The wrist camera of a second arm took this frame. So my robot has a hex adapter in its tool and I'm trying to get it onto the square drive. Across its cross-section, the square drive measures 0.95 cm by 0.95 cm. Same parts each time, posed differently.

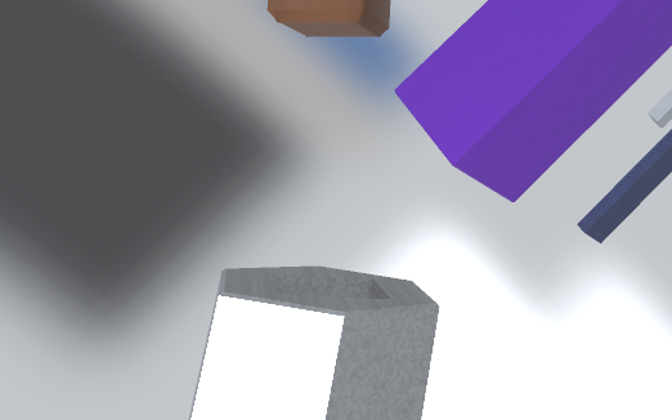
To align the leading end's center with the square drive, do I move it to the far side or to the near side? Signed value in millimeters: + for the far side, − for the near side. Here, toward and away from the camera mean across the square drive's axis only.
-0.8
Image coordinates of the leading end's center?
(329, 285)
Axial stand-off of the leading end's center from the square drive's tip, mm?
24.6 mm

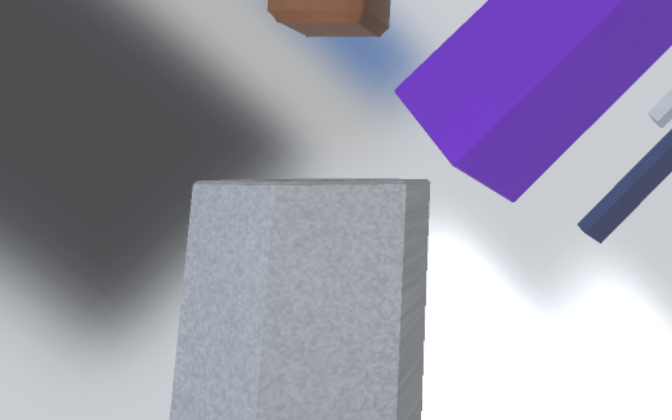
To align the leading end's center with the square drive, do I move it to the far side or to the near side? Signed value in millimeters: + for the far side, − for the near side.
0.0
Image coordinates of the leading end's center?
(321, 179)
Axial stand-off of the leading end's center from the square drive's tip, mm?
14.7 mm

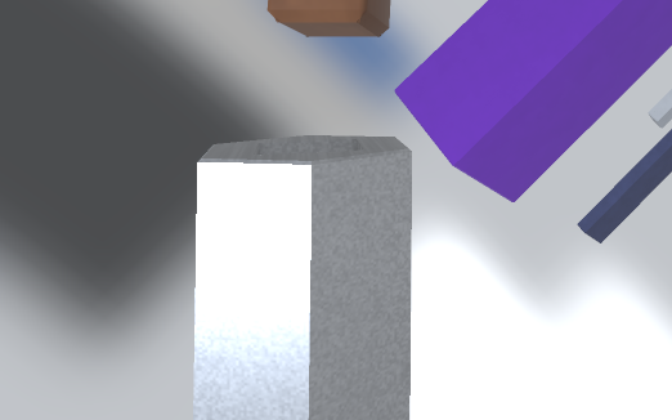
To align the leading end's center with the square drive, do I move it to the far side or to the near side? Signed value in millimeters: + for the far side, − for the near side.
-3.6
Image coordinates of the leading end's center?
(309, 146)
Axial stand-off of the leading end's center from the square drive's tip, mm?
11.4 mm

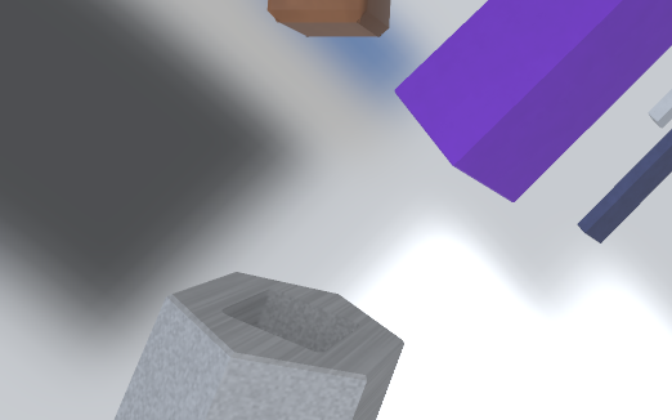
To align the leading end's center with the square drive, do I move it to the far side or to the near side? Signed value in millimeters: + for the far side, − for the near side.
0.3
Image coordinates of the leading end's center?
(294, 318)
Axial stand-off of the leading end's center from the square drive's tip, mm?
27.2 mm
